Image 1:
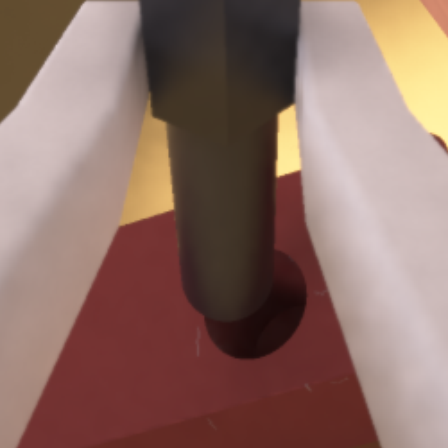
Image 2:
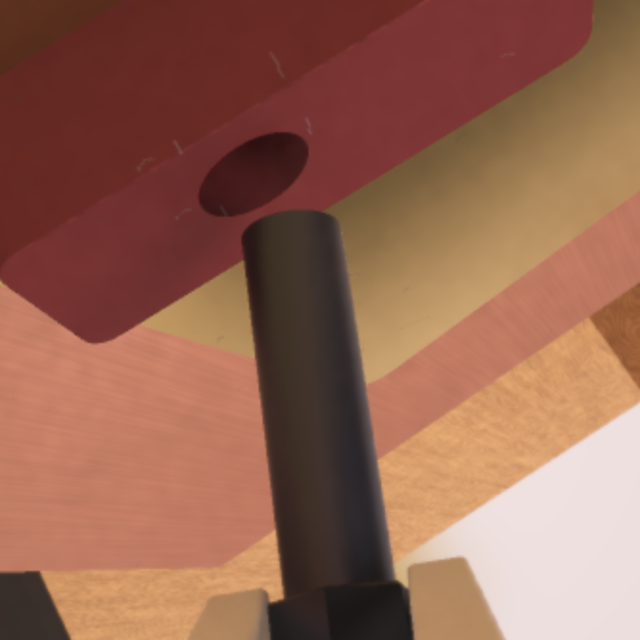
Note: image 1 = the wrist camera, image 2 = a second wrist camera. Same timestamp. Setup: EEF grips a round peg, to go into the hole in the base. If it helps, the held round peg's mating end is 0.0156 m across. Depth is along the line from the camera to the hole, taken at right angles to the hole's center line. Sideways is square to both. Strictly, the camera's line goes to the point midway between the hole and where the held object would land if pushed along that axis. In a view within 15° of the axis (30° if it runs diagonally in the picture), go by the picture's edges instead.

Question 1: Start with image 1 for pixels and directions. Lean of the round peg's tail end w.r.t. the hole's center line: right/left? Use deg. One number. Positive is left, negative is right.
-16
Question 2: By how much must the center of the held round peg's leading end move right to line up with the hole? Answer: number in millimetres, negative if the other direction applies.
0.6
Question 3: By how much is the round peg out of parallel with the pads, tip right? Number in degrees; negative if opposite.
0
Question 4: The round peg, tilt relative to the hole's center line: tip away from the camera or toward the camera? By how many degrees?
14° away
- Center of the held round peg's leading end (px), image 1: (227, 274)
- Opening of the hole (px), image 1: (254, 301)
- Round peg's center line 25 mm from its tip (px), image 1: (224, 198)
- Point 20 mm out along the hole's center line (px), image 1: (211, 248)
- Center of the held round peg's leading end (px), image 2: (291, 235)
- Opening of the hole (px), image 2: (254, 175)
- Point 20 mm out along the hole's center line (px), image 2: (314, 274)
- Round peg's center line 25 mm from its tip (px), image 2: (312, 386)
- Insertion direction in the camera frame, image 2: [-0.49, -0.81, 0.30]
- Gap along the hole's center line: 12.8 mm
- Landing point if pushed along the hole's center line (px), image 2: (253, 172)
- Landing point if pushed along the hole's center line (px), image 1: (254, 307)
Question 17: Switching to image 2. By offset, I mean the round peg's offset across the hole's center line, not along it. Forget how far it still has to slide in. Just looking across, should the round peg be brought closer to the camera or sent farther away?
farther away
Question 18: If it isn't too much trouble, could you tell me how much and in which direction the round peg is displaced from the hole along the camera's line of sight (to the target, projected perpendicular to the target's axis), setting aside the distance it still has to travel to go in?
1.0 mm toward the camera
